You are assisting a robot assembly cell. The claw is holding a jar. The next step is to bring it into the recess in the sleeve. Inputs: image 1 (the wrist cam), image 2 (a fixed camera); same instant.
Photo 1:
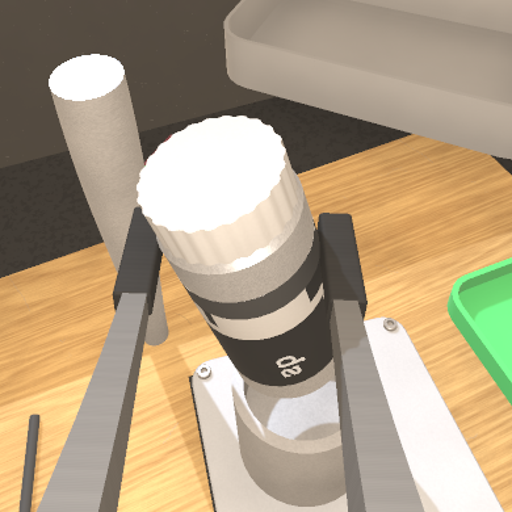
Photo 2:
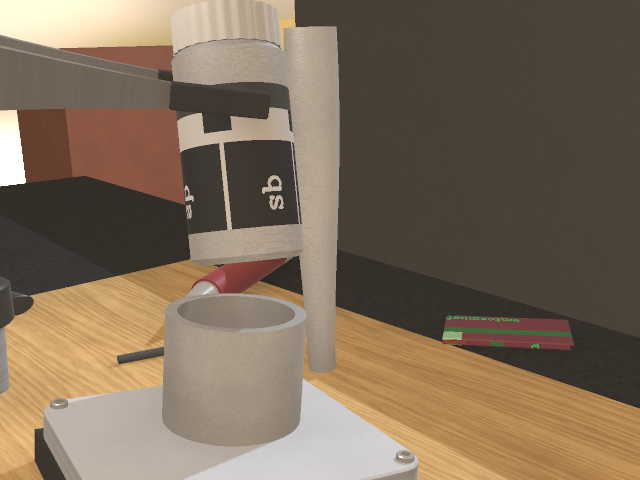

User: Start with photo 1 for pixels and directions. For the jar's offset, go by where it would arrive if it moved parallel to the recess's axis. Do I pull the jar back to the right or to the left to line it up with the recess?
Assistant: right
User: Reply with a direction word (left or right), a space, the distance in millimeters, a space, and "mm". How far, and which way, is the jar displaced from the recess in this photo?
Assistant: left 3.4 mm
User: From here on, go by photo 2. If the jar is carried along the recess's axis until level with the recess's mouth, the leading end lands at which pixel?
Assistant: (246, 308)
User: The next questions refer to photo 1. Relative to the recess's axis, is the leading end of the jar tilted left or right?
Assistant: right
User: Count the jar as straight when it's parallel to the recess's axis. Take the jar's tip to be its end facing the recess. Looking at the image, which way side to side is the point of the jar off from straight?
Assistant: Right
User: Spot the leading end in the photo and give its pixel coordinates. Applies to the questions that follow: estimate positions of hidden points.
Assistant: (290, 341)
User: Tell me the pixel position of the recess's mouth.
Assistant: (302, 381)
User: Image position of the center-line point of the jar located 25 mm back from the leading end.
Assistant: (270, 299)
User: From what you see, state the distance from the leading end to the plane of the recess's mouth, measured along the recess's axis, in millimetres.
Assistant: 16.0
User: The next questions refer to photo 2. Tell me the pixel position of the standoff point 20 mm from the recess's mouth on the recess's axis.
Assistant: (239, 250)
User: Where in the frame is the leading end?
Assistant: (248, 260)
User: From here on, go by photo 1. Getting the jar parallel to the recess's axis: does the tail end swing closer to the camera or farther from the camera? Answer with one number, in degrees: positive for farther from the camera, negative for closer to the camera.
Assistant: +6.5
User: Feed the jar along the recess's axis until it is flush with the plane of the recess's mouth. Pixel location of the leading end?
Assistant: (291, 371)
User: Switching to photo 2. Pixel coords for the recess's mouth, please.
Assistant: (236, 311)
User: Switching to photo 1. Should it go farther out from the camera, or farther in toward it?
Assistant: Farther in toward the camera, 3.6 mm.
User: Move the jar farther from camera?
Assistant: No
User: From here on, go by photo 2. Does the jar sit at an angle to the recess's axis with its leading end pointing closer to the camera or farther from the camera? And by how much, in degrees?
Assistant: 11.2° closer
